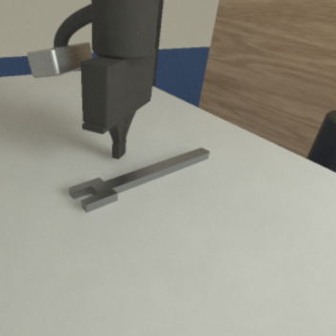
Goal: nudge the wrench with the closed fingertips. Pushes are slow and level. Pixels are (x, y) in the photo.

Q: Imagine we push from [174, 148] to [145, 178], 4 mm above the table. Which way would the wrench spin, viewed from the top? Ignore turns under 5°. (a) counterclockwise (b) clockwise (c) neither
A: b
